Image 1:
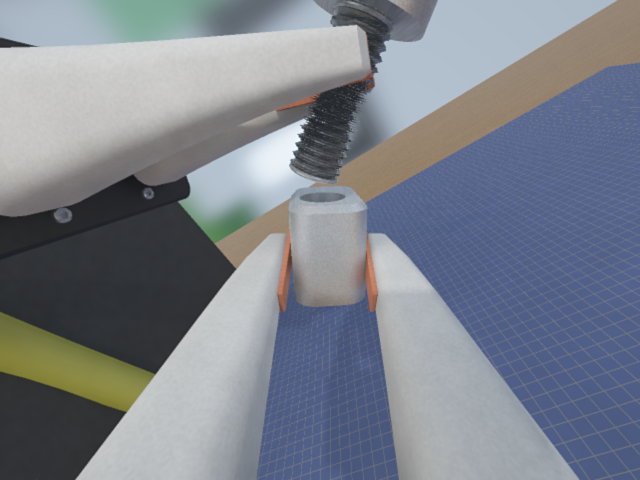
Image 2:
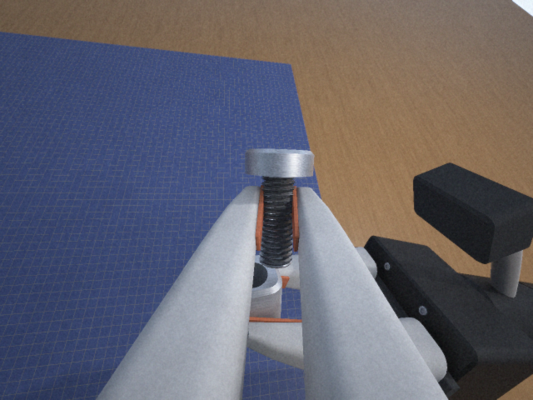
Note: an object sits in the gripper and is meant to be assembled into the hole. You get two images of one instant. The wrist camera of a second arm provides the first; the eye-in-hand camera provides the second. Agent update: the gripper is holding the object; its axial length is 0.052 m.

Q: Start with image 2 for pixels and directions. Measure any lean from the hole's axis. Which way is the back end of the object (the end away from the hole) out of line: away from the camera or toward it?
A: Away from the camera
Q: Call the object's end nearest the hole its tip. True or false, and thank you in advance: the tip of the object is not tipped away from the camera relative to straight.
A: True
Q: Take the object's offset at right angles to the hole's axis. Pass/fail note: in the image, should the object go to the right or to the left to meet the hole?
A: To the left
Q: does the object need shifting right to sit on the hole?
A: no
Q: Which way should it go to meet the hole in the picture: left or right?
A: Left
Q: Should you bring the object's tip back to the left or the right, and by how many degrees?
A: The right, 2°
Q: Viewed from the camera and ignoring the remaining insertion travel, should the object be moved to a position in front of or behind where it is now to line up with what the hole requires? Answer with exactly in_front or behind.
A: behind
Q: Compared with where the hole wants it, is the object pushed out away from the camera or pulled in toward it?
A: Pulled in
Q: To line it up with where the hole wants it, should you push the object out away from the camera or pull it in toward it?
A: Push out
